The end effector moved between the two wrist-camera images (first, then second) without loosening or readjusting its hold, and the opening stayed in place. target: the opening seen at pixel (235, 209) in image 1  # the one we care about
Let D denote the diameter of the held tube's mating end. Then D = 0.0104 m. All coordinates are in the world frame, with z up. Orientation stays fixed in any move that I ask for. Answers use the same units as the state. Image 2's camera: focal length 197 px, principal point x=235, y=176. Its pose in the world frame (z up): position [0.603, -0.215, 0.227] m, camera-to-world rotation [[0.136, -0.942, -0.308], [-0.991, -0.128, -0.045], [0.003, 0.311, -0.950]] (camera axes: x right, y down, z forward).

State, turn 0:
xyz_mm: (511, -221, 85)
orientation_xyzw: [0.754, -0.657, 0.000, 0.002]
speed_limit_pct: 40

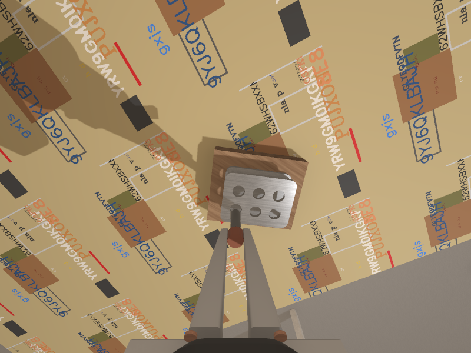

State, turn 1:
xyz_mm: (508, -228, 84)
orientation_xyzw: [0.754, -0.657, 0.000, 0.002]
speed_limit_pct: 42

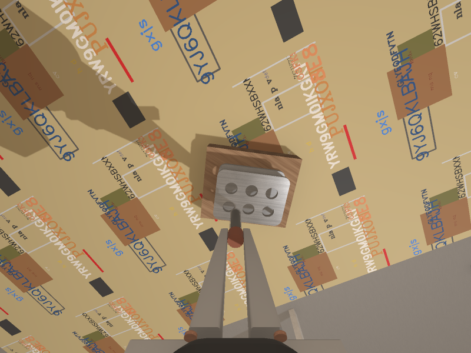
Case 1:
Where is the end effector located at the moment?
(508, -228, 84)
